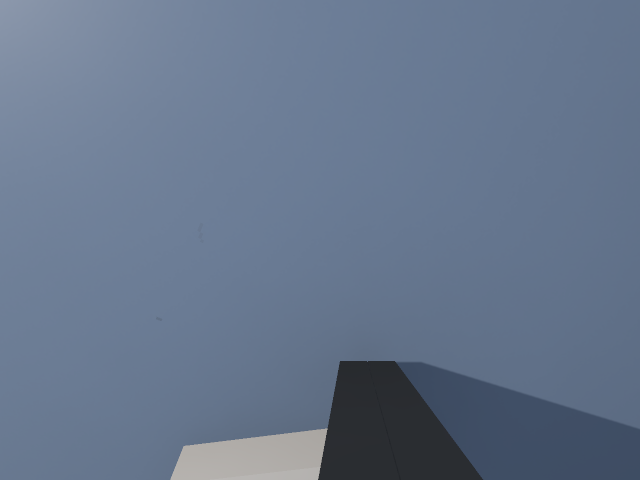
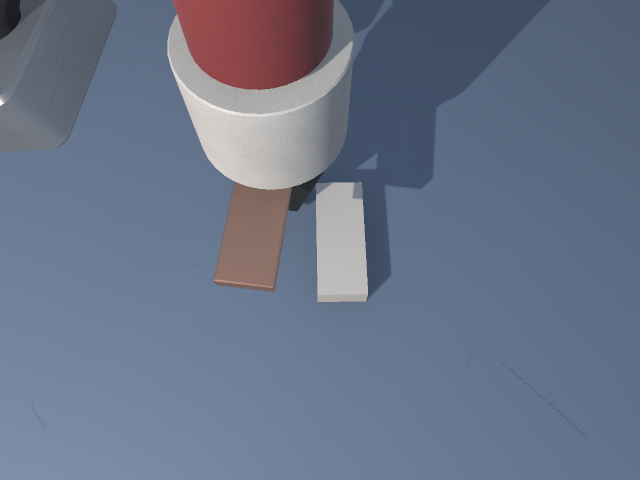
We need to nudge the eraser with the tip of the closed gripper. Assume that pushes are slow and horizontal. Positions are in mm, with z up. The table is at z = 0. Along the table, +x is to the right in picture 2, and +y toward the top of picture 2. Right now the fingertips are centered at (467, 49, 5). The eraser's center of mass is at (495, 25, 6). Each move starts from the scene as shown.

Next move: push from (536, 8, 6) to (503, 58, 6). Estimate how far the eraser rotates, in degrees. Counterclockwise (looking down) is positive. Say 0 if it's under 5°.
17

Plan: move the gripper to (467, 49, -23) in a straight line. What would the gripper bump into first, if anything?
The table

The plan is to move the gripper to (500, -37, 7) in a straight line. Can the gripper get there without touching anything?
No.

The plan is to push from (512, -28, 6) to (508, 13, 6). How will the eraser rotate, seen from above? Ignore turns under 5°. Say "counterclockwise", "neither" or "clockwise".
counterclockwise

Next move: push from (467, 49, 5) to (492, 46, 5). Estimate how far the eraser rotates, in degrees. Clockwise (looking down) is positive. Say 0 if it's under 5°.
27

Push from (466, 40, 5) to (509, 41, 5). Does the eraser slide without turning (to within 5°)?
No.

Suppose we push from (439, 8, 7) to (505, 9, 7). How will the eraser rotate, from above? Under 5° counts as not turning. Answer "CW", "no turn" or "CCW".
CCW

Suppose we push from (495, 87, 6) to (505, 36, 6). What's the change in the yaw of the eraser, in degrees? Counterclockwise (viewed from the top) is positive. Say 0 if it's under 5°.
-13

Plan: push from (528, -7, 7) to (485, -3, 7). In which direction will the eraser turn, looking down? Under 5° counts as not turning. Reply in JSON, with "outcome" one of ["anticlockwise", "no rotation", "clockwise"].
{"outcome": "clockwise"}

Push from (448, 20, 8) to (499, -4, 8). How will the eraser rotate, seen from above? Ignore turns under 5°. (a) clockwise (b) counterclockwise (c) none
b

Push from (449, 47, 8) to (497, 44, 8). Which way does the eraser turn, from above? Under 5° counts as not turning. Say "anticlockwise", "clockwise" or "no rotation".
clockwise
